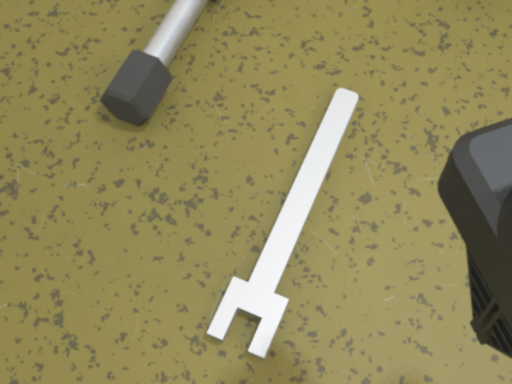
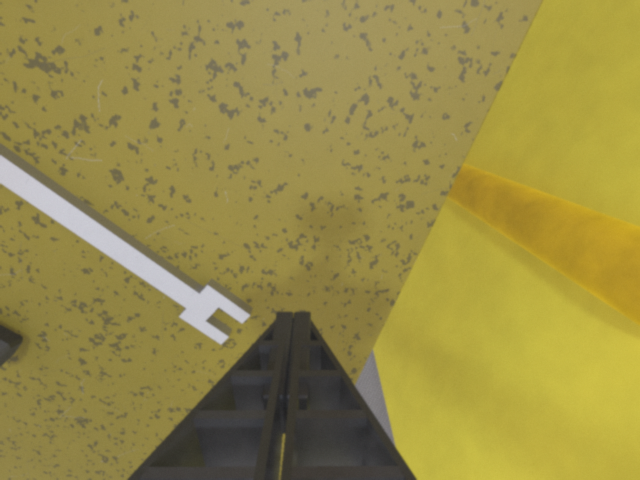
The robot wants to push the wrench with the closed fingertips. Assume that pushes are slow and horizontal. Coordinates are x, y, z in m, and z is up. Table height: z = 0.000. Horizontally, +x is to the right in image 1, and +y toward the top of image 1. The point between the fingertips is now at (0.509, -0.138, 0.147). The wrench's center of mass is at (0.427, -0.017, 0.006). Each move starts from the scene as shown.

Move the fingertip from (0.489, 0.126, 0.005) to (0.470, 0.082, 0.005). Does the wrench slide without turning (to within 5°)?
Yes

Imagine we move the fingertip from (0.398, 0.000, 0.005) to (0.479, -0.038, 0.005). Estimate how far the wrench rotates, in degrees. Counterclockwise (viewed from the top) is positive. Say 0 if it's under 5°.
-31

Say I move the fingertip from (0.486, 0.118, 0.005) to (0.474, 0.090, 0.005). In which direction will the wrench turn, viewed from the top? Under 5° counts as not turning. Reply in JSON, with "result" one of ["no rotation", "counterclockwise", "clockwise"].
{"result": "no rotation"}

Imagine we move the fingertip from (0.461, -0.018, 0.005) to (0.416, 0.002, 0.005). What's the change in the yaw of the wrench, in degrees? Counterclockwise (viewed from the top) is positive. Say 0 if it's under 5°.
20
